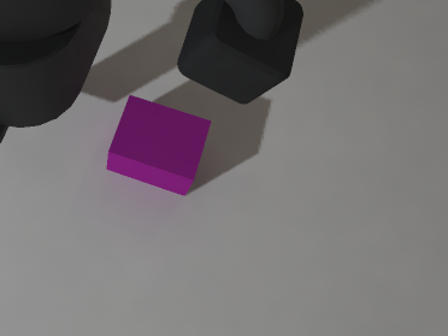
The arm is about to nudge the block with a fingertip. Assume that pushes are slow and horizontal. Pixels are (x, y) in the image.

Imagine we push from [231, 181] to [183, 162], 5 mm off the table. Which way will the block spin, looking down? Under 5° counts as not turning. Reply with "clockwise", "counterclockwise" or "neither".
neither
